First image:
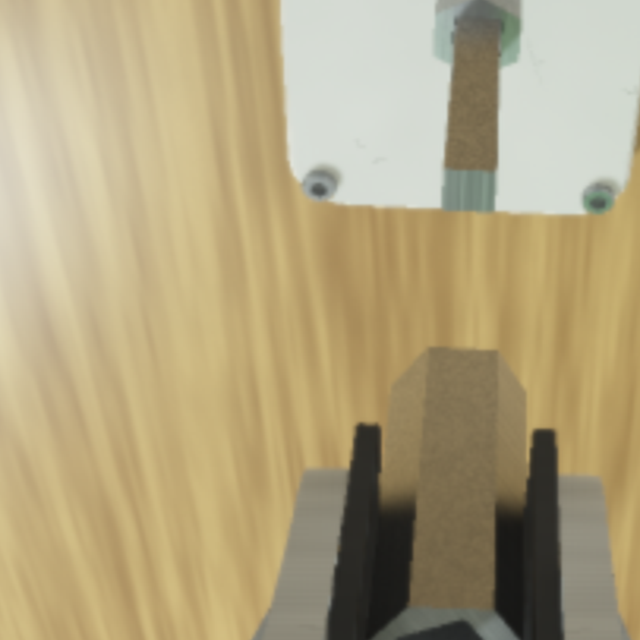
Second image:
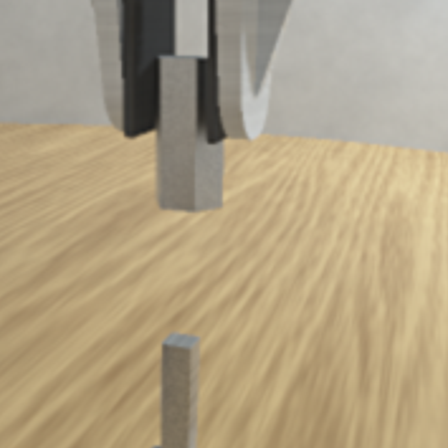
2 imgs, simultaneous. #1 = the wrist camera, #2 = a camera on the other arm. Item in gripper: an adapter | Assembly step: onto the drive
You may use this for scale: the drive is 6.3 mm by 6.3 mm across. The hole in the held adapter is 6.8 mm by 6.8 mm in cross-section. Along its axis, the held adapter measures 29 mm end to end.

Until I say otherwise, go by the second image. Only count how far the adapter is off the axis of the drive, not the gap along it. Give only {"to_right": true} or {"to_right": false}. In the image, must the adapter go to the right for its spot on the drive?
{"to_right": false}
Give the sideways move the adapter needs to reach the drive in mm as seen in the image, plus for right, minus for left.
-1 mm
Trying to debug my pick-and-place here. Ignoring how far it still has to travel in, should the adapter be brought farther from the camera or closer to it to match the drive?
Closer
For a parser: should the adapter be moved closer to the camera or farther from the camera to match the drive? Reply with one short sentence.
It should be moved closer to the camera.
